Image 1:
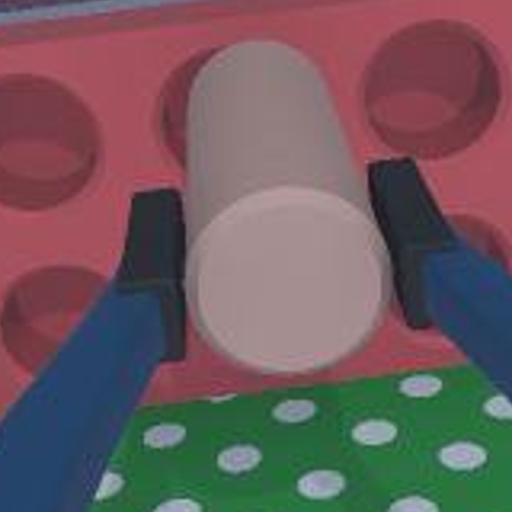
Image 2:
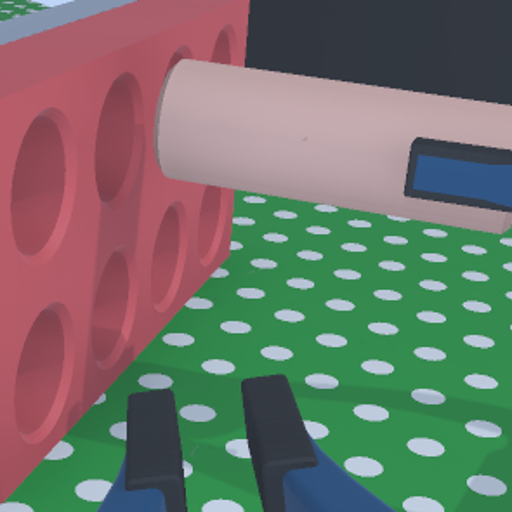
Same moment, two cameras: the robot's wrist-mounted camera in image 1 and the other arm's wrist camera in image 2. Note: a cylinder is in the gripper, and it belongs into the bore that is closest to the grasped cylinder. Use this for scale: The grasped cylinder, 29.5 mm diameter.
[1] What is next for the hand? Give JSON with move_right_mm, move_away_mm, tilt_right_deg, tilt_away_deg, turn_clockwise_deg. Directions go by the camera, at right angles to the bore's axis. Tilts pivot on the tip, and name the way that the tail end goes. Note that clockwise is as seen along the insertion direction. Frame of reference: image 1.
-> {"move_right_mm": -6.3, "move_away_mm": 6.3, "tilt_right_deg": 0, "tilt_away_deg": -1, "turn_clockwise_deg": 0}
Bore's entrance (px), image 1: (230, 123)
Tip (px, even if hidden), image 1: (258, 106)
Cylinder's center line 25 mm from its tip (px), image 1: (265, 145)
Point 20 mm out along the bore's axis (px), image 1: (233, 152)
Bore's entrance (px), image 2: (120, 142)
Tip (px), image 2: (170, 118)
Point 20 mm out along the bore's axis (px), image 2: (195, 153)
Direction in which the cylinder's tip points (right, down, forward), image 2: [-0.95, -0.21, 0.22]
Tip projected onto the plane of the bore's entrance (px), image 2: (130, 112)
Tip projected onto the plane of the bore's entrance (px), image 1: (256, 92)
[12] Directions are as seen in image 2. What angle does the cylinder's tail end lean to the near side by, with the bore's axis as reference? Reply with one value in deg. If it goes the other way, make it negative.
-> 0
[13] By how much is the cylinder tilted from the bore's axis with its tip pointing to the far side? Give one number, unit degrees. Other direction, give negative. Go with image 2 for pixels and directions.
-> 0
